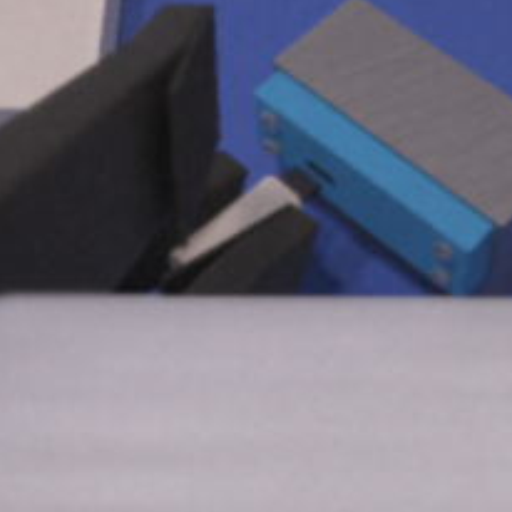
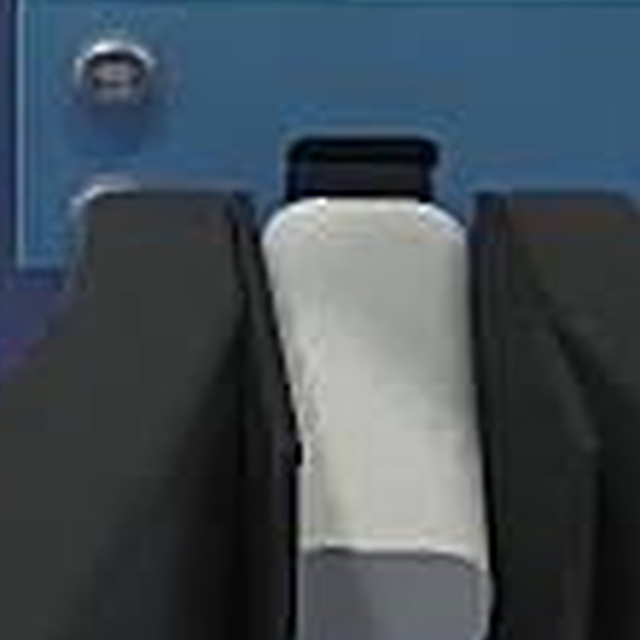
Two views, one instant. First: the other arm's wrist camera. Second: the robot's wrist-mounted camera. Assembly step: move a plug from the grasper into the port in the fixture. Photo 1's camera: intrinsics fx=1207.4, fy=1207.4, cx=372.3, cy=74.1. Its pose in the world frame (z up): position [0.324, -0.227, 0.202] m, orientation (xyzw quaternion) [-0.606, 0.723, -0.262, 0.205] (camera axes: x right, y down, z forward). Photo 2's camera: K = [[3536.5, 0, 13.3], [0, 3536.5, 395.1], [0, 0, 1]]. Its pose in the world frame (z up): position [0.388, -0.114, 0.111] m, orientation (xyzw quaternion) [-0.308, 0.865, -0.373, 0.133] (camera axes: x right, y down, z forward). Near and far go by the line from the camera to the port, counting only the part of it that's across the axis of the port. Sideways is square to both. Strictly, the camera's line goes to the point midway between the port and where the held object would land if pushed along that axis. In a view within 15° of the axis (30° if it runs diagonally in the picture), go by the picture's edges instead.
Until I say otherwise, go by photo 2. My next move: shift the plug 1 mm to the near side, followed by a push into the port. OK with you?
No. That move goes the wrong way. Tilt the plug's tail end 2.5° to the far side, pivoting on its leading end. Shift the plug 1 mm to the far side. Then push it straight in.
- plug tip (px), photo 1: [308, 177]
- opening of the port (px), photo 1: [320, 172]
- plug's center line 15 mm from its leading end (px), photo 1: [258, 218]
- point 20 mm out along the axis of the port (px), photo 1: [256, 231]
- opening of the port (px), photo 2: [363, 157]
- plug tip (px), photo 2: [358, 177]
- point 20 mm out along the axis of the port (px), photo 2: [384, 397]
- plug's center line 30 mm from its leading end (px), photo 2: [373, 543]
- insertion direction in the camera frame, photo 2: [0.02, -0.69, 0.73]
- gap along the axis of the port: 3 mm
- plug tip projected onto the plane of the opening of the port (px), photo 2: [355, 142]
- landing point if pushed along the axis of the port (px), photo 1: [318, 168]

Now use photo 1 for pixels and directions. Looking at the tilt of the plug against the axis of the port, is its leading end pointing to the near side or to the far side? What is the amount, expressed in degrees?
far side, 1.3°
